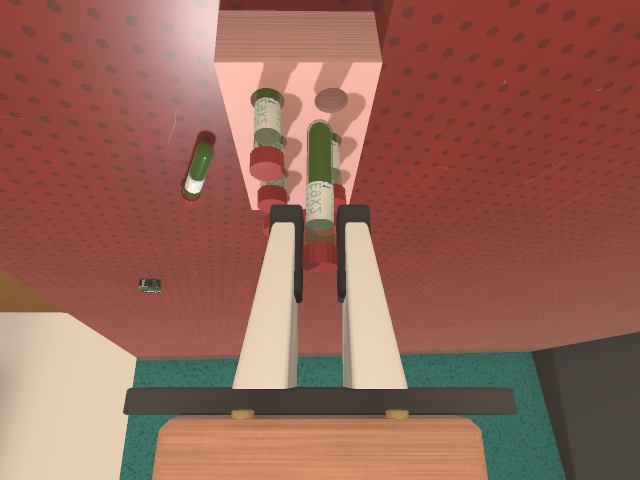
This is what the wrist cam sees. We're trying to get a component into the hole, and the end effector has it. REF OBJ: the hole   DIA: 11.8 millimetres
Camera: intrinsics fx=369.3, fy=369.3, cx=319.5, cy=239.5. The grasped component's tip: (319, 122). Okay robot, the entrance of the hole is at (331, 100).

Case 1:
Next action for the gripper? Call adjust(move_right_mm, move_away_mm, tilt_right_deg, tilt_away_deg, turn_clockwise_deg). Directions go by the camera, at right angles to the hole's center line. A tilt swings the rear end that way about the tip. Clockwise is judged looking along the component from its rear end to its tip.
adjust(4.5, -1.4, 3, -3, 0)
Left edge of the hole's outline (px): (314, 102)
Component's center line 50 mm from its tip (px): (319, 261)
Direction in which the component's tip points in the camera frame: [0.00, -0.93, 0.36]
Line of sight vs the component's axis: 51.5°
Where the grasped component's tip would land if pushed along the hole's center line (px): (318, 104)
